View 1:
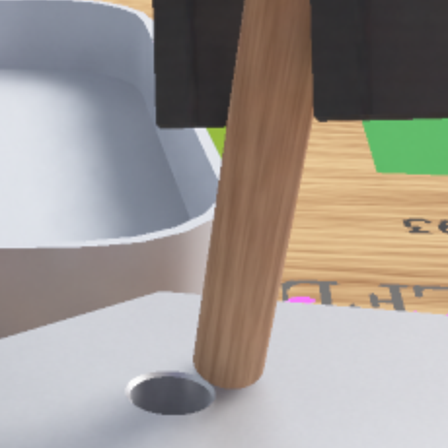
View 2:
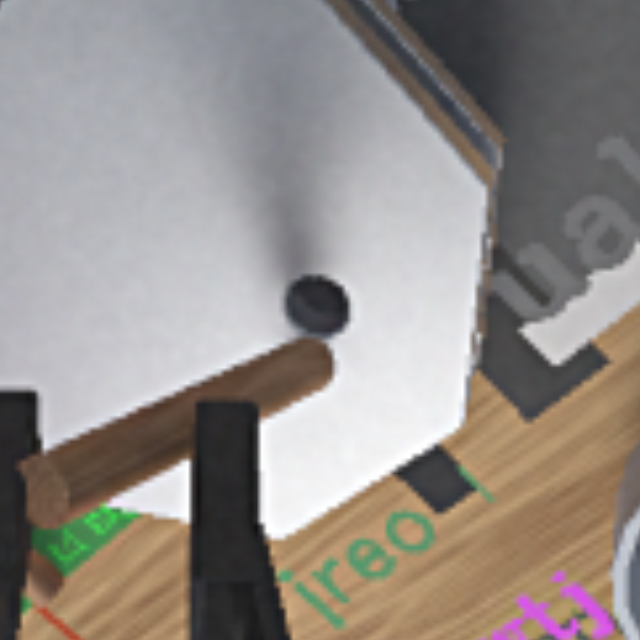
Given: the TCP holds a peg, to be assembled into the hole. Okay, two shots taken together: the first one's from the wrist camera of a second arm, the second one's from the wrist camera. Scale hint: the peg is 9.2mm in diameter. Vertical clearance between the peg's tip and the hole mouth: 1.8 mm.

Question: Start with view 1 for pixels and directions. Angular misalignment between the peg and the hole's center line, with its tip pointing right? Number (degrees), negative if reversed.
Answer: -4

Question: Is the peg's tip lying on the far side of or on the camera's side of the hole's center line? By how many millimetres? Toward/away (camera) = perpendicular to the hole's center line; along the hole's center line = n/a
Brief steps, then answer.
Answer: View 1: tip at (228, 361), hole at (170, 392)
View 2: tip at (310, 363), hole at (317, 307)
Let g be the gap along the axis, d the offset away from view 1's camera, and s the offset to the right in view 1
s ≈ 7.2 mm
In view 1 it looks 4.2 mm out along the axis: 0.87 g + 0.49 d - 0.01 s = 4.2
In view 2 it looks 3.1 mm across the axis (right is positive): 0.95 d - 0.32 s = 3.1
Solving: g = 1.7 mm, d = 5.7 mm
=> 5.7 mm to the far side

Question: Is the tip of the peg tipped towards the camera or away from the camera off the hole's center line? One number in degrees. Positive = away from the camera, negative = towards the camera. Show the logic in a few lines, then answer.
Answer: If it were straight, the peg would be seen about 62° from end-on
It's seen about 42° from end-on
Its back end leans 62 - 42 = 20° towards the camera, so its tip points away from the camera
=> 20
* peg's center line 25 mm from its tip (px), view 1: (253, 218)
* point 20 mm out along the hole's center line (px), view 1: (175, 245)
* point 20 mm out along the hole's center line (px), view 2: (286, 368)
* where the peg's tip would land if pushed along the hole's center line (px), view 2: (312, 358)
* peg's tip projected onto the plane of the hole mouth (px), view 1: (228, 373)

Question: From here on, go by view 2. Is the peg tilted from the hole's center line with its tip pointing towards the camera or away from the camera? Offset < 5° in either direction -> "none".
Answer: none

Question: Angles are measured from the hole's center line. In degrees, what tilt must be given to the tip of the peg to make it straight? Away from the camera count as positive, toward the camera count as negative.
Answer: -3°
